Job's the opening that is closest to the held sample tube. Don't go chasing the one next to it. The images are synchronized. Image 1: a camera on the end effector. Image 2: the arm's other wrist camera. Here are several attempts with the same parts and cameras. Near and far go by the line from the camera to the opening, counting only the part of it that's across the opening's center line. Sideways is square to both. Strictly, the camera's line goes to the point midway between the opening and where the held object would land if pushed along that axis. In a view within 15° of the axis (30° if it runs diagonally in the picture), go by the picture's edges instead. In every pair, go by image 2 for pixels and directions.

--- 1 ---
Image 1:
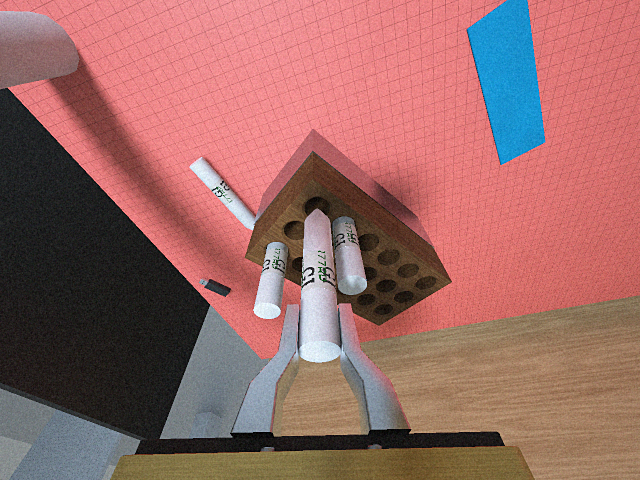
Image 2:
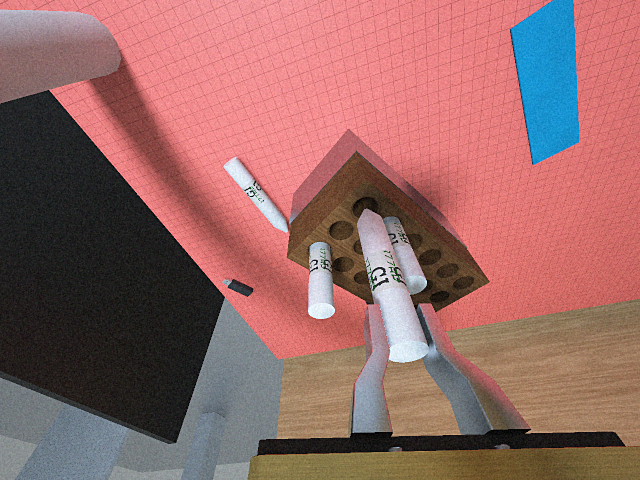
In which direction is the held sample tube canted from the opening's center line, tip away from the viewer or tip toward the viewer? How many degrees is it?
0°
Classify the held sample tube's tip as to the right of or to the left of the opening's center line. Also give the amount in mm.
0.0 mm
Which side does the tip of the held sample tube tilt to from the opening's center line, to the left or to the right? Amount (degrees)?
0°
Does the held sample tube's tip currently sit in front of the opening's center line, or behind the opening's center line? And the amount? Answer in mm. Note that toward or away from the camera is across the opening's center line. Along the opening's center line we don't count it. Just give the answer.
0.0 mm
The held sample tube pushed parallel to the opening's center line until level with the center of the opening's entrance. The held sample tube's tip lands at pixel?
x=365, y=209

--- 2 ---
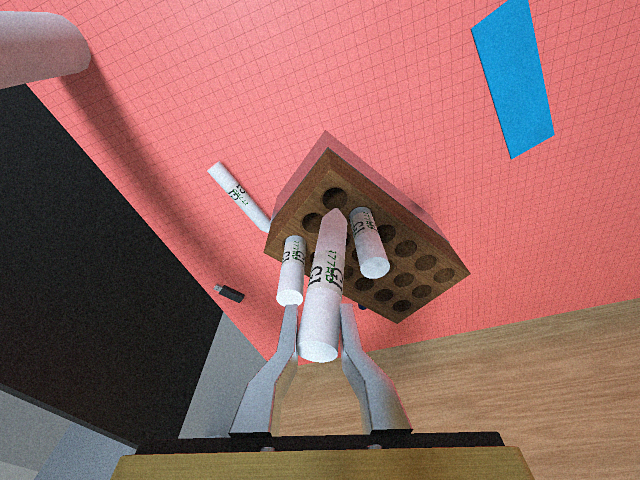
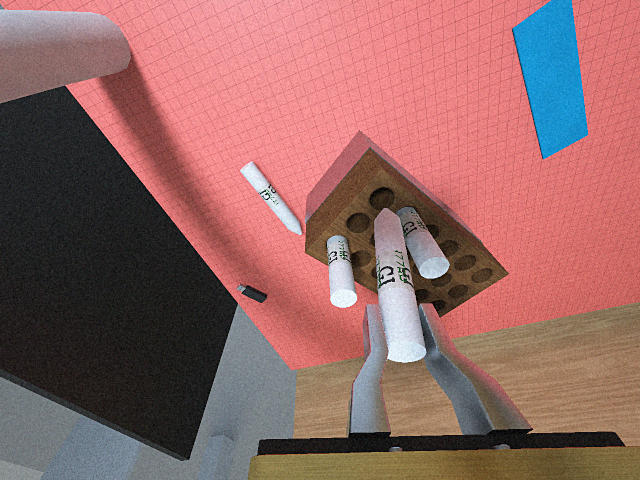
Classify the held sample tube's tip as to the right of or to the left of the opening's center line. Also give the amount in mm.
Left, 1.3 mm
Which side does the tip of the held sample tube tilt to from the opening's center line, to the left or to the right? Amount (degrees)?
Right, 9°
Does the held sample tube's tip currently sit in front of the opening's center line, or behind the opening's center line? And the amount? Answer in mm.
Behind, 2.6 mm
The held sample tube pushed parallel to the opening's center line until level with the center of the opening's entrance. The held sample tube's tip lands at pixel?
x=382, y=203

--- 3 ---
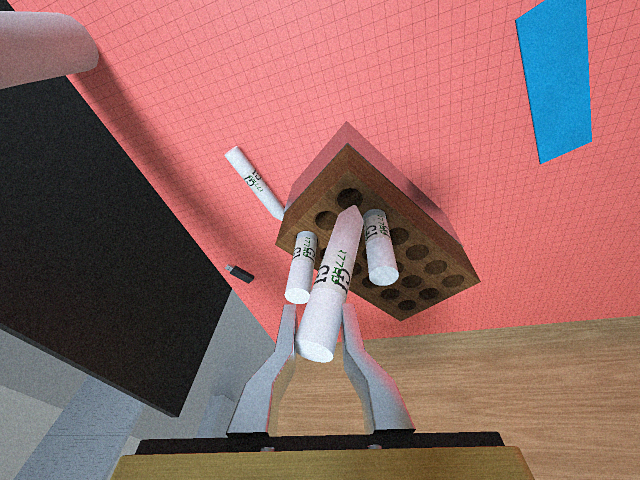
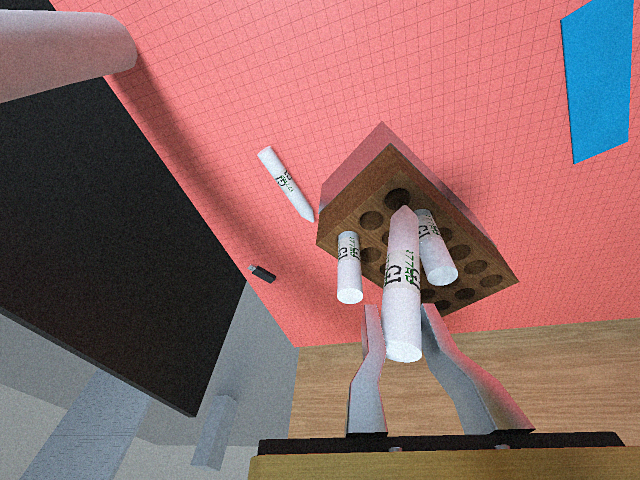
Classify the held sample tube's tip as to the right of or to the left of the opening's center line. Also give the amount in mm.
Right, 3.3 mm
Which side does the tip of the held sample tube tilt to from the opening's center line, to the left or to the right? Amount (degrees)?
Right, 11°
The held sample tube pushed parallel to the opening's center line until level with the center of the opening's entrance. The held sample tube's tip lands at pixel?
x=401, y=199

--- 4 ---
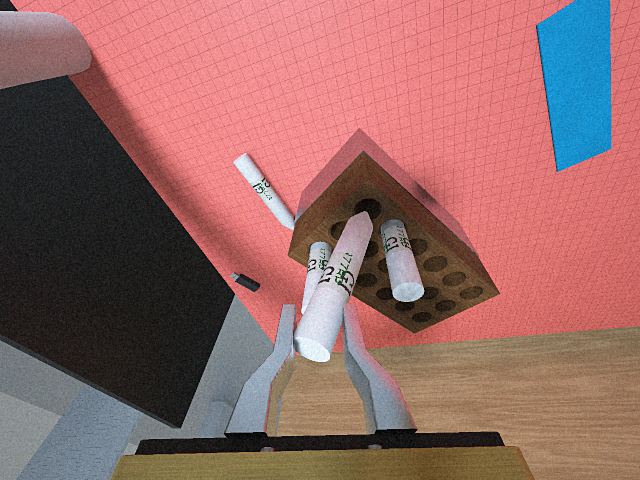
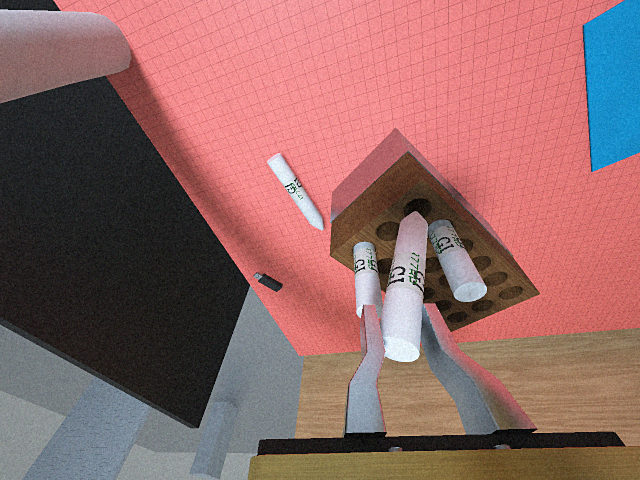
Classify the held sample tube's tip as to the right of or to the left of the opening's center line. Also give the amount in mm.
Left, 2.6 mm
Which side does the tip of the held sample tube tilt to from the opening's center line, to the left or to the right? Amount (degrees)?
Right, 14°
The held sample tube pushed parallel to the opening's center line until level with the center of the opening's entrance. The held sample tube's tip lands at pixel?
x=414, y=212

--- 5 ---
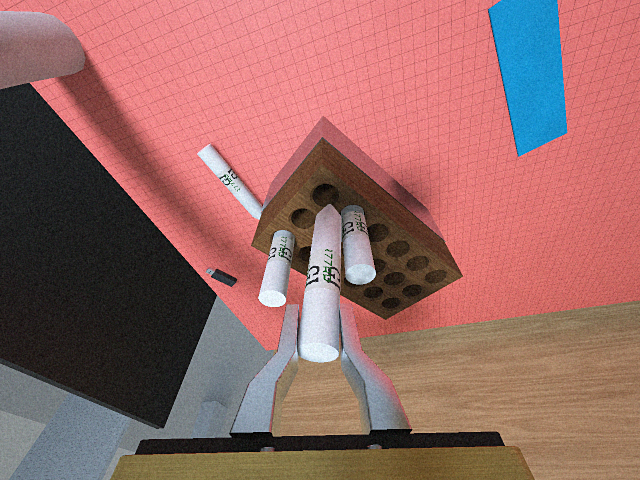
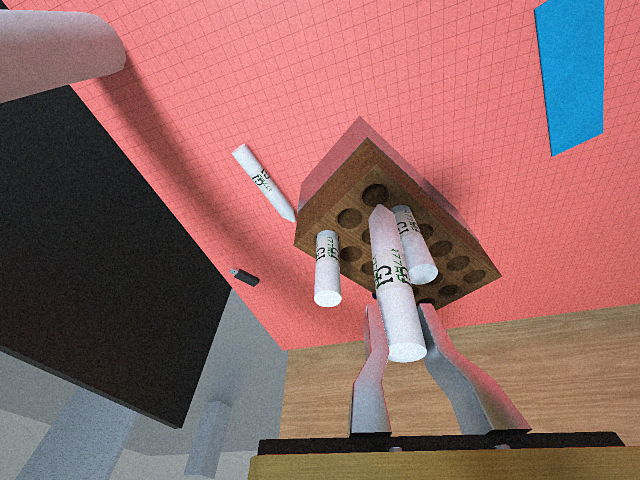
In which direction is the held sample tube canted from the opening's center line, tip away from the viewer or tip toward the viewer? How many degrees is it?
0°
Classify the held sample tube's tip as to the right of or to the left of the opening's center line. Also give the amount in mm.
Right, 0.8 mm
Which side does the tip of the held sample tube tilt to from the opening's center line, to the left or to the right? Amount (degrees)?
Right, 4°
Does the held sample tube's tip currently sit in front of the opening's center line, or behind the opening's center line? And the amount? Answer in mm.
Behind, 7.2 mm
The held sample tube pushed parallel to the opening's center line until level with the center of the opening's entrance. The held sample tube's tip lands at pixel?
x=378, y=204

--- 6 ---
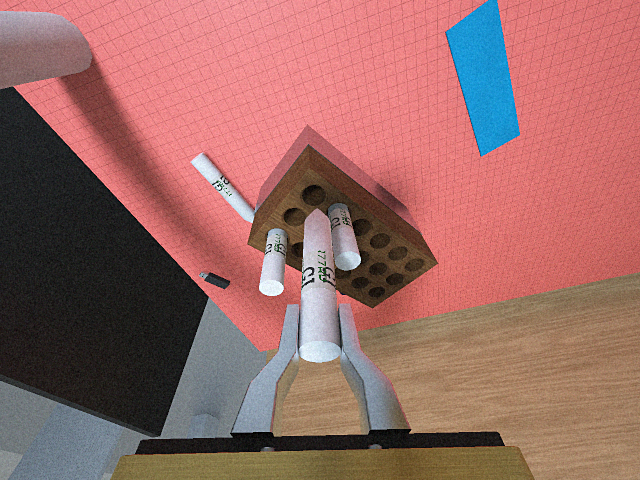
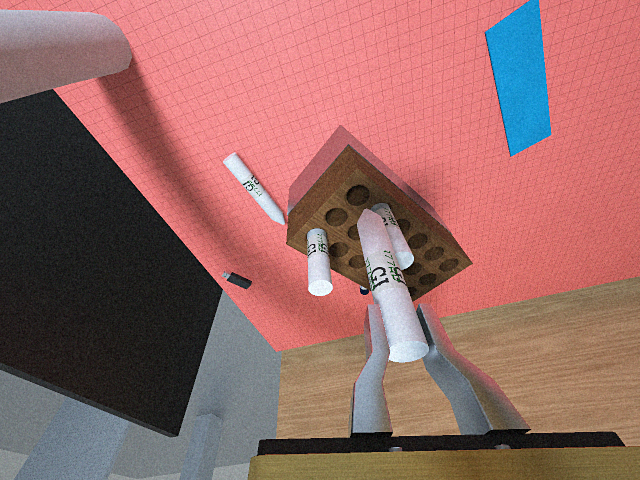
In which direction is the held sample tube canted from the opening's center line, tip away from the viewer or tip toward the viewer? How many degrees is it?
Away, 1°
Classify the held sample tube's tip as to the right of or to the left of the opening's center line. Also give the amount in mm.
Right, 2.4 mm
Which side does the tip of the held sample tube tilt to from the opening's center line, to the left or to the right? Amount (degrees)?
Right, 2°
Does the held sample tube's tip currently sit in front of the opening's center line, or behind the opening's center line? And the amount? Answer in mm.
In front, 1.5 mm
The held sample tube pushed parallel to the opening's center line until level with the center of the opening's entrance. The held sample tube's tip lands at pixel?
x=360, y=194
